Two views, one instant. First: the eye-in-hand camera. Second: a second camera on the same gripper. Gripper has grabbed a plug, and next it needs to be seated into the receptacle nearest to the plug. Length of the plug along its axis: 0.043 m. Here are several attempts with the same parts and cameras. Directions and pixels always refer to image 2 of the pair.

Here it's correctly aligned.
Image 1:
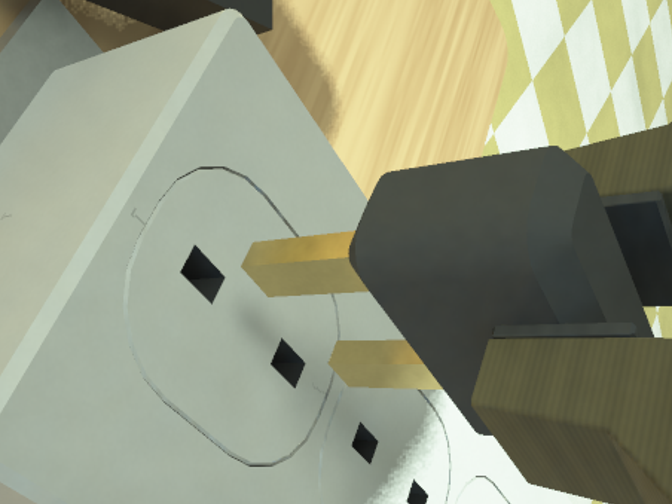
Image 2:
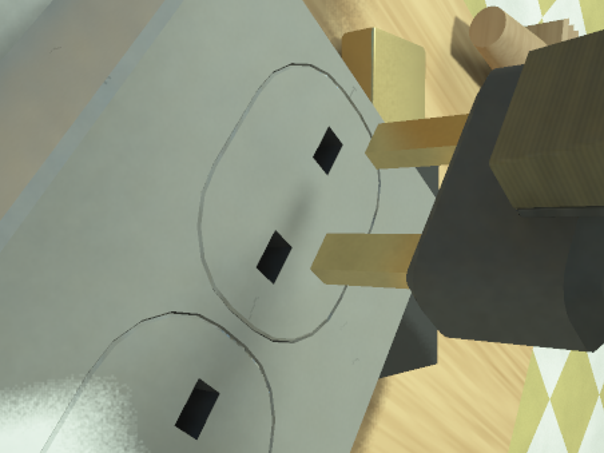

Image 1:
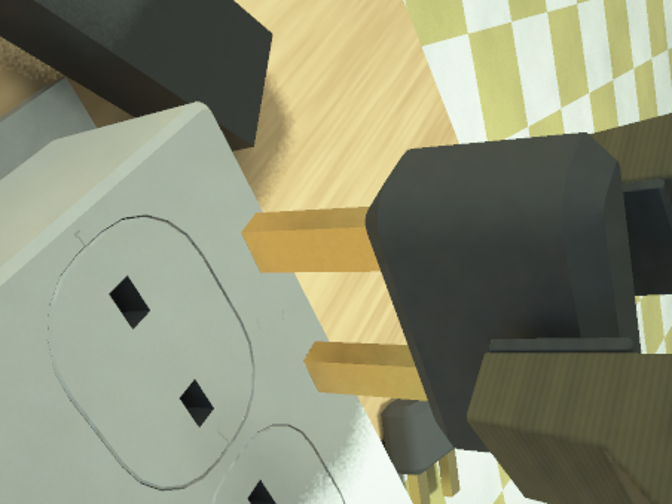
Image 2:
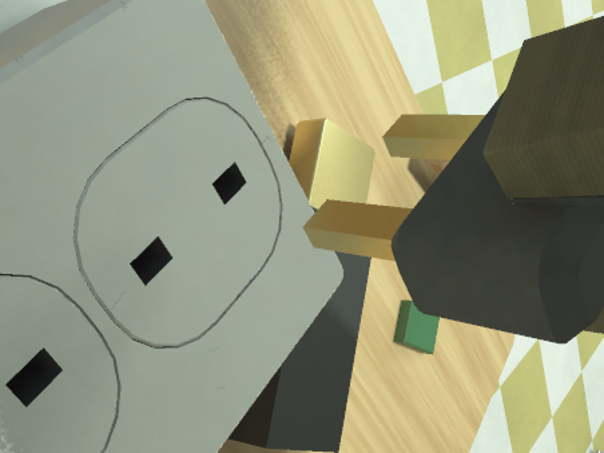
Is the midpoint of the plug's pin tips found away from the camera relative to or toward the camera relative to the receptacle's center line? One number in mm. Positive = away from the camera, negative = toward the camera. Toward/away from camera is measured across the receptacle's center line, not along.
6.9
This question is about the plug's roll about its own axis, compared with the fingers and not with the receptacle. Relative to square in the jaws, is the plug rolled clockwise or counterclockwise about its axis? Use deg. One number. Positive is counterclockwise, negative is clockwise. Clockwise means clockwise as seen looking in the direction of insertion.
-12
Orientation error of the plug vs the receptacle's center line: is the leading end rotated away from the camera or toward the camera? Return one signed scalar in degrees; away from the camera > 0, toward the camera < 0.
3
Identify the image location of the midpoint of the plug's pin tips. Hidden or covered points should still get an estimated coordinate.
(357, 176)

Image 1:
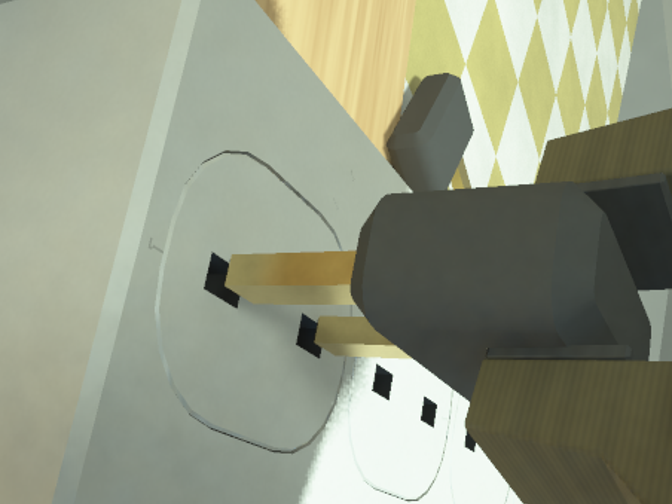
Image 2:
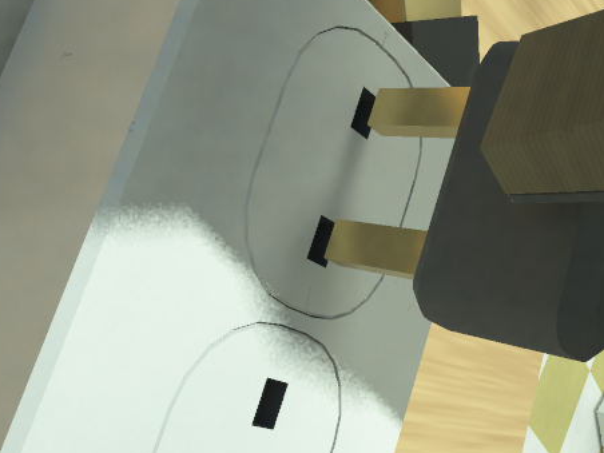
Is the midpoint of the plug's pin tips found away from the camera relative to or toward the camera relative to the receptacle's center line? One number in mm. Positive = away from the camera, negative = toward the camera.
0.1
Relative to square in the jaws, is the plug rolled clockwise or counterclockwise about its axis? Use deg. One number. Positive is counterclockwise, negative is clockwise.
17
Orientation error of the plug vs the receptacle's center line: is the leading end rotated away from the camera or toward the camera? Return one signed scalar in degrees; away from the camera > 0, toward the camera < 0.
0
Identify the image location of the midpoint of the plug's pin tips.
(357, 175)

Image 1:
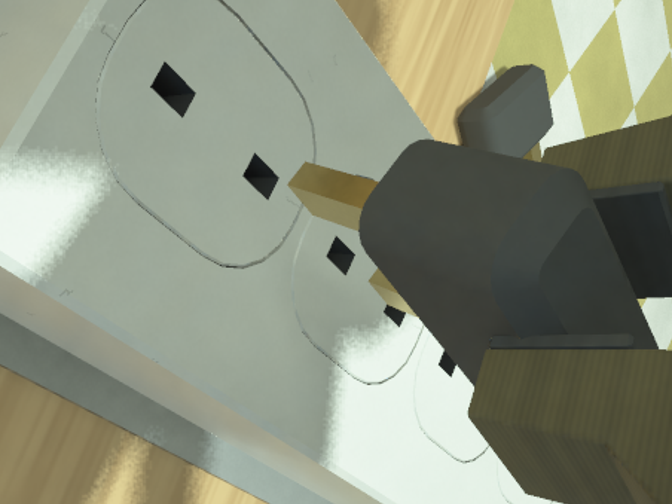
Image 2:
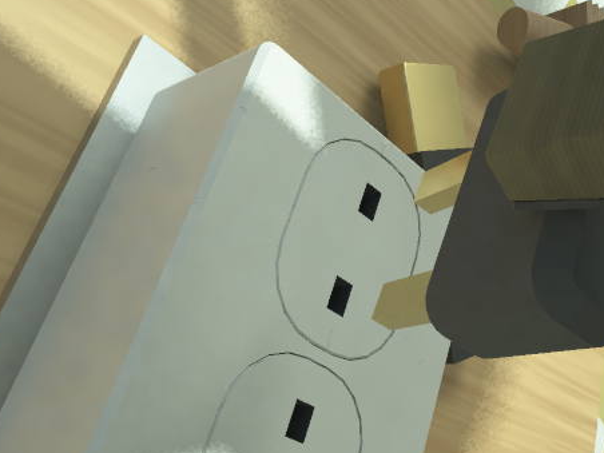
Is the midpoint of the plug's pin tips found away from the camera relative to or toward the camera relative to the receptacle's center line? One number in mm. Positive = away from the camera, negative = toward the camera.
-14.9
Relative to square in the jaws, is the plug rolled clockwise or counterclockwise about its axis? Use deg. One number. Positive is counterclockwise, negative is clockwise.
4
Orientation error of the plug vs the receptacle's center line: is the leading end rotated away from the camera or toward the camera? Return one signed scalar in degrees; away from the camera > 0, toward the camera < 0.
11
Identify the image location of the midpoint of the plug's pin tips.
(406, 248)

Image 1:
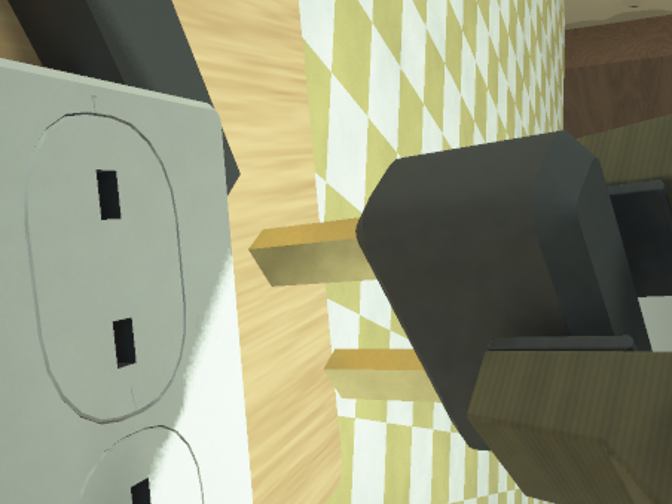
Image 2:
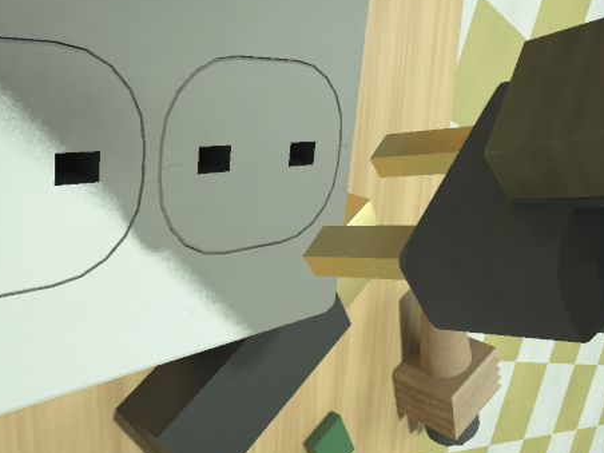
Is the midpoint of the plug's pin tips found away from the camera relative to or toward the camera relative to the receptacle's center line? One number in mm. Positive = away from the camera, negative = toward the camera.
-7.5
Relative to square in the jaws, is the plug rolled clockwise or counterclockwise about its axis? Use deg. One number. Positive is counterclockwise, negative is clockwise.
-10
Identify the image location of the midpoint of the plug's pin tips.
(350, 200)
